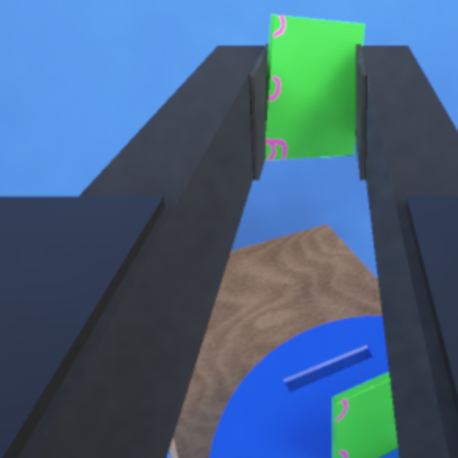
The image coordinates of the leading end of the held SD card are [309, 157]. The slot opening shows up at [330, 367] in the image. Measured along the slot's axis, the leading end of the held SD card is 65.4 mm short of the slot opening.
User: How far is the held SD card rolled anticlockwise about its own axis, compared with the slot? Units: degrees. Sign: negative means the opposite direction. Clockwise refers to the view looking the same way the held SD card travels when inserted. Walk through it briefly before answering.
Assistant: Across its leading end, its midline runs from [261, 159] to [351, 154]
Matched to the slot, that would run from [260, 158] to [353, 155]
So it's rolled about 4° anticlockwise
Answer: 4
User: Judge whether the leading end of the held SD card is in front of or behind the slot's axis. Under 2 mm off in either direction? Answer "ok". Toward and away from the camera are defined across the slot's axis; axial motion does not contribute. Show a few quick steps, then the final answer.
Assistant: Leading end at [309, 157], slot at [330, 367]
Gap along the axis ≈ 65.4 mm
Pushed straight in, it lands at [311, 386]
Its miss has a component of 19.0 px toward the viewer
Scale that way ≈ 3.09 px/mm
Offset = 19.0 / 3.09 = 6.1 mm
Answer: In front
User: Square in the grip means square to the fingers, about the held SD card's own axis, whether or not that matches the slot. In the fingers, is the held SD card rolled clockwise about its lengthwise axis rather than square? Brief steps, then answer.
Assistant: Across its leading end, its midline runs from [261, 159] to [351, 154]
Square in the fingers, that would run from [257, 152] to [360, 161]
So it's rolled about 32° anticlockwise
Answer: No
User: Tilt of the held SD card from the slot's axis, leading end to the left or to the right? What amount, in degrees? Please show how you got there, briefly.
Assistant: Leading end at [309, 157]
30 mm back along its center line: [319, 28]
If it were straight, that would be at [307, 30]
The difference has a component of 11.5 px to the right
At about 4.46 px/mm, that's 11.5 / 4.46 = 2.6 mm
Its rear end leans asin(2.6 / 30) = 5° that way, so its leading end points to the left
Answer: 5° left
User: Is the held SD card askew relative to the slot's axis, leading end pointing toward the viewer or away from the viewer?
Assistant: Toward
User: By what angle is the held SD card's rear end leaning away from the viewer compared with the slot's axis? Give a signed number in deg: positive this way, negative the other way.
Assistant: 12
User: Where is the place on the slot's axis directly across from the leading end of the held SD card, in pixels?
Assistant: [330, 145]
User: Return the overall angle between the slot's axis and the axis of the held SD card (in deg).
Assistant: 13
